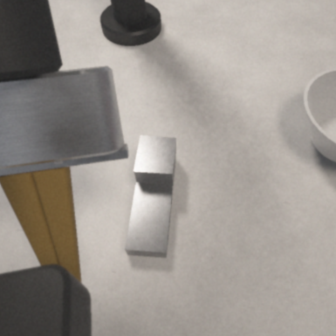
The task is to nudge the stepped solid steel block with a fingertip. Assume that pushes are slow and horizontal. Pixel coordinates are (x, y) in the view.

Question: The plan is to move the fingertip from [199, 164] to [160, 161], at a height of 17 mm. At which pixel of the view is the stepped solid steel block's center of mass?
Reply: [154, 186]

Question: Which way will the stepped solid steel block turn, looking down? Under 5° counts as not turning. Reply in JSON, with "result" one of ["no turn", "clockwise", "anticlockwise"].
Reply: {"result": "anticlockwise"}
